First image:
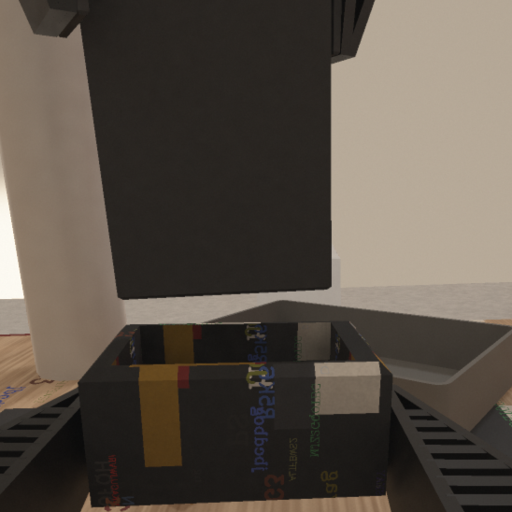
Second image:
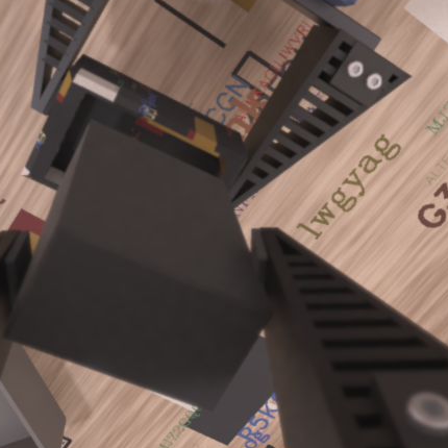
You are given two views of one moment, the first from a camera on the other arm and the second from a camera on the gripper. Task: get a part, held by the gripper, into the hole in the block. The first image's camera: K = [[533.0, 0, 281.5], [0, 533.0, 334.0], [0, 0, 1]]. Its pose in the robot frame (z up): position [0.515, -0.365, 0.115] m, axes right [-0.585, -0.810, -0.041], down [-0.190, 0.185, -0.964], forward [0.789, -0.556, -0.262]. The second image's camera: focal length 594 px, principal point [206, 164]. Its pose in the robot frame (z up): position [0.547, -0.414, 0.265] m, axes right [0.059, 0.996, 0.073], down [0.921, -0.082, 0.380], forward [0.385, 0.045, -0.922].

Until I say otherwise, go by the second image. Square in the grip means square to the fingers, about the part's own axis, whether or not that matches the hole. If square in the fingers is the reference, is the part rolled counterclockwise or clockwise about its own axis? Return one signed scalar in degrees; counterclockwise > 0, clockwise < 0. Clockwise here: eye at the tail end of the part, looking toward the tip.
-27

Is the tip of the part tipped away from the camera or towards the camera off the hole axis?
away

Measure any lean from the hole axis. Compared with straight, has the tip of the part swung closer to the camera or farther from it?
farther

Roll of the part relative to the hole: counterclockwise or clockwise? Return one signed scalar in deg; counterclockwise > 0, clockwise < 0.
0

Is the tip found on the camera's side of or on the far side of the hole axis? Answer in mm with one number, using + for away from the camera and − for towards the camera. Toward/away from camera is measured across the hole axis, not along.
-1

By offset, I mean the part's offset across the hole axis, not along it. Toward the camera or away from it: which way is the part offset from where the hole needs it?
Toward

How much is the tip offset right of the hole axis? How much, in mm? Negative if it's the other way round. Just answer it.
2
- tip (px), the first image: [227, 281]
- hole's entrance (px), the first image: [236, 340]
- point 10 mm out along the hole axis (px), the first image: [235, 301]
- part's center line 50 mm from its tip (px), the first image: [211, 41]
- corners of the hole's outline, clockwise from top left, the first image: [139, 325], [330, 322], [355, 360], [110, 365]
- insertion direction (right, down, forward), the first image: [0.00, 0.96, 0.27]
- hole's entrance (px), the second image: [136, 170]
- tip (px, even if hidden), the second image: [140, 185]
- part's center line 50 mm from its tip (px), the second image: [140, 260]
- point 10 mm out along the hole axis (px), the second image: [134, 181]
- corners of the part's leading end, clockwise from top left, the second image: [92, 121], [219, 180], [184, 243], [60, 190]
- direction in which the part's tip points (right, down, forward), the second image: [-0.10, -0.32, 0.94]
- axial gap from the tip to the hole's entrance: 15 mm
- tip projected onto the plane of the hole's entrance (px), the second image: [143, 168]
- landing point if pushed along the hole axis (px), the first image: [228, 343]
